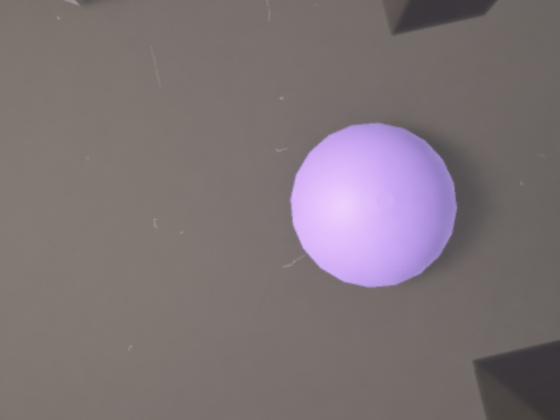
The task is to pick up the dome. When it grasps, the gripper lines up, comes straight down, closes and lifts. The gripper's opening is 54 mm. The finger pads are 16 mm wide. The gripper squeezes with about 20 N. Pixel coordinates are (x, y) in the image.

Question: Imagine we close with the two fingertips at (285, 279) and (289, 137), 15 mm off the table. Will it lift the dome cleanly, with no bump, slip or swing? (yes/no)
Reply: no
